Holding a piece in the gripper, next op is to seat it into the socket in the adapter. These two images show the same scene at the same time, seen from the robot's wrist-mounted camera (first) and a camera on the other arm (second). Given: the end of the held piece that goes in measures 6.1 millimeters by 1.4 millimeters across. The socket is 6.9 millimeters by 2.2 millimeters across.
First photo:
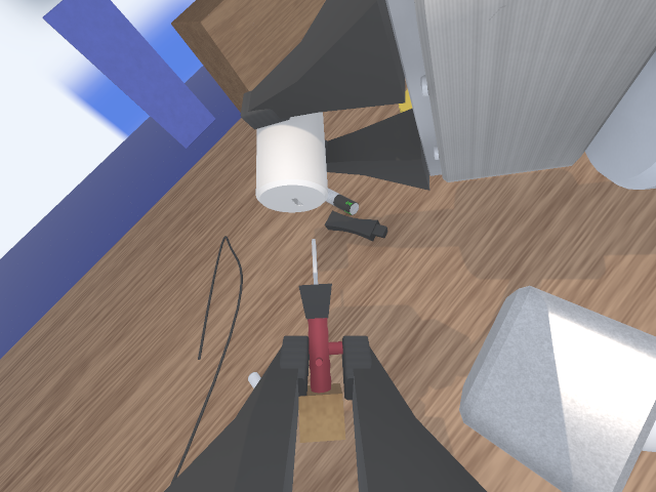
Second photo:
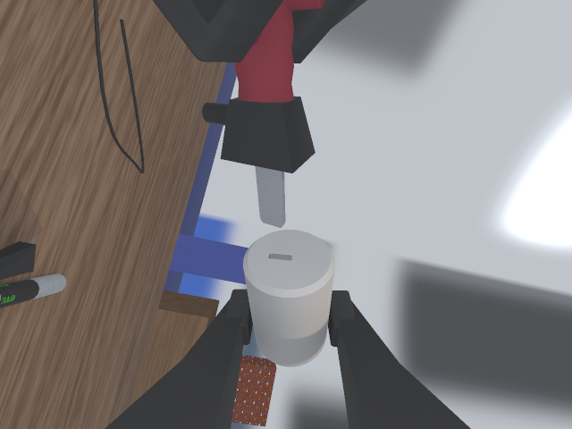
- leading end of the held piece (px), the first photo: [313, 240]
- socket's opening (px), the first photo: [297, 202]
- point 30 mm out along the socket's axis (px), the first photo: [299, 280]
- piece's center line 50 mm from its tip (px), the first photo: [321, 394]
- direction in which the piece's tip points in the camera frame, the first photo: [-0.06, -0.95, 0.29]
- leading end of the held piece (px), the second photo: [272, 224]
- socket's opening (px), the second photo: [280, 256]
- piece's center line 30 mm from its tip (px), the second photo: [264, 80]
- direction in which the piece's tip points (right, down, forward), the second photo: [0.02, 0.83, 0.56]
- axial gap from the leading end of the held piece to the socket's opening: 16.3 mm
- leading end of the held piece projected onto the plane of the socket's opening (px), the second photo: [276, 272]
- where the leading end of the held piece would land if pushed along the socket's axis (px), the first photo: [311, 199]
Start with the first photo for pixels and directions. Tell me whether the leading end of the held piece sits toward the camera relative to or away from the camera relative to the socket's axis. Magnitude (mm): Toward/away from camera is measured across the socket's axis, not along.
toward, 2.0 mm
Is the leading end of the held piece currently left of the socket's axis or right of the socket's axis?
right
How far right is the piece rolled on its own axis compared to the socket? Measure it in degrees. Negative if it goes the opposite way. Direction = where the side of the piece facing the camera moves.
18
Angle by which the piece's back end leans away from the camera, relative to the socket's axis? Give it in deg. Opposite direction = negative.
0
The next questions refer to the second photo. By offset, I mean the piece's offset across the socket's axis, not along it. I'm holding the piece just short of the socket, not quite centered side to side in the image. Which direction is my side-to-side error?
Leftward.
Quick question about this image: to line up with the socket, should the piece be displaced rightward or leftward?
It should be displaced rightward.
